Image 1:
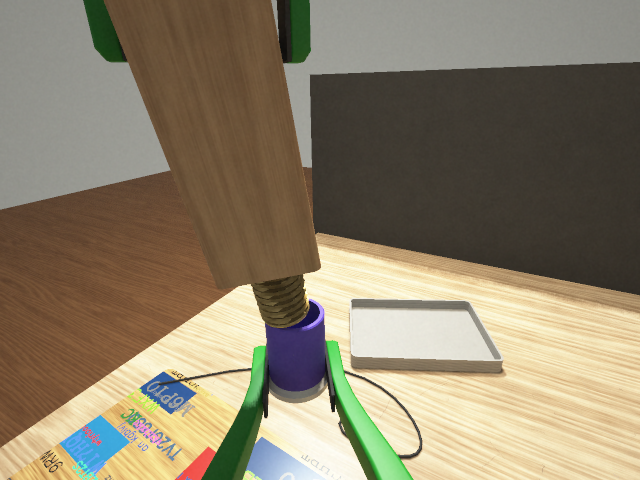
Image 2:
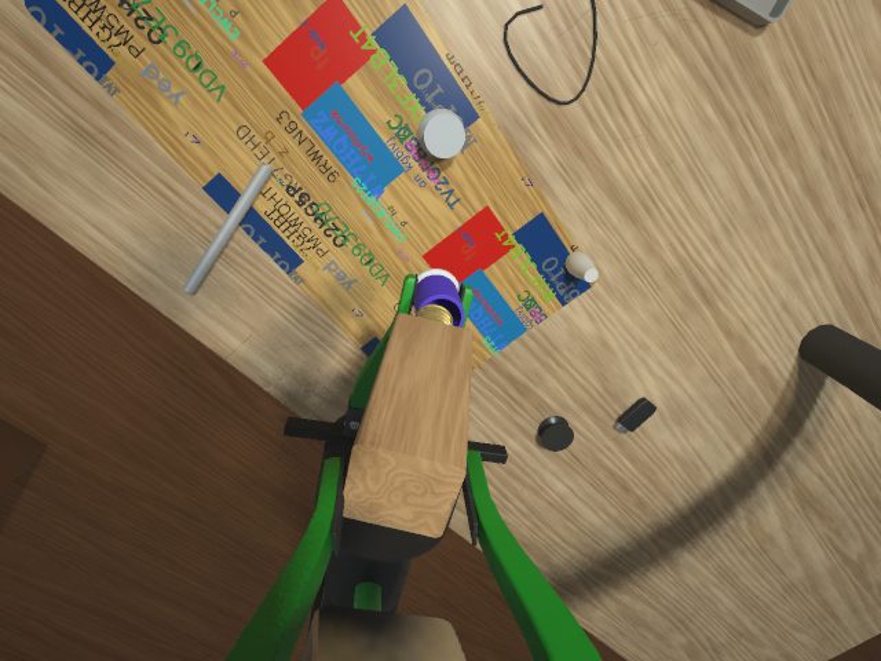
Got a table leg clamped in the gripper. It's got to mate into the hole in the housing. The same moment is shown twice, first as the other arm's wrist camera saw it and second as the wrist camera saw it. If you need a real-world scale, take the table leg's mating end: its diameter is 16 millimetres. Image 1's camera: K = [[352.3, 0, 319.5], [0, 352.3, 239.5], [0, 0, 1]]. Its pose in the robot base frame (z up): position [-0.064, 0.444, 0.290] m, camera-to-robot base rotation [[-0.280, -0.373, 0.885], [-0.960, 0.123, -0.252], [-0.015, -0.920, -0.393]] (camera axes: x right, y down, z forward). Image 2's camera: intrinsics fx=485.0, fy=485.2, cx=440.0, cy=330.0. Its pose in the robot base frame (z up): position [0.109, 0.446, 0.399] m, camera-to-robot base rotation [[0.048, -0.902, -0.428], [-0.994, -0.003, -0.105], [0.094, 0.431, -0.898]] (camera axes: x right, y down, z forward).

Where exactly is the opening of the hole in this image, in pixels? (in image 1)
(294, 312)
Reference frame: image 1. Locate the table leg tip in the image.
(285, 311)
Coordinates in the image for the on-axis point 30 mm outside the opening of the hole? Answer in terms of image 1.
(289, 226)
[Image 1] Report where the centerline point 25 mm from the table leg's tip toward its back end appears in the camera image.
(268, 245)
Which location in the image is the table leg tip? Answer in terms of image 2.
(433, 321)
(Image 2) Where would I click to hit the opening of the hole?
(440, 317)
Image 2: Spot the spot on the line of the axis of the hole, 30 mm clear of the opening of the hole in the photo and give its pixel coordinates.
(448, 354)
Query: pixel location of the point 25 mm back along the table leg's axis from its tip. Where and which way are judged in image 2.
(426, 356)
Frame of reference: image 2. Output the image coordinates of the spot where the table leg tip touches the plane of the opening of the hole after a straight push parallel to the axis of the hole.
(433, 319)
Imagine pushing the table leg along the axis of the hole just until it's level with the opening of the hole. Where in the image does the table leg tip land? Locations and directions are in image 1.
(286, 315)
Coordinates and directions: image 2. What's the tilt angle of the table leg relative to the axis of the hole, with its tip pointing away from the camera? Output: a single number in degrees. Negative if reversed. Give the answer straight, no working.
-3
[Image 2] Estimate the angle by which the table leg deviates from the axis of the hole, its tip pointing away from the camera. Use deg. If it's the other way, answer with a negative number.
-3
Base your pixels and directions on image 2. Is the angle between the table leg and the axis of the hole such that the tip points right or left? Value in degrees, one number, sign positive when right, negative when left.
11
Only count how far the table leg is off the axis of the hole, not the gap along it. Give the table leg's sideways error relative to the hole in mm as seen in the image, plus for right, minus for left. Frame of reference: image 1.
-2.7 mm
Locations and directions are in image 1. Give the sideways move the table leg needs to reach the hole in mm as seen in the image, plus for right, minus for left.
+2.7 mm
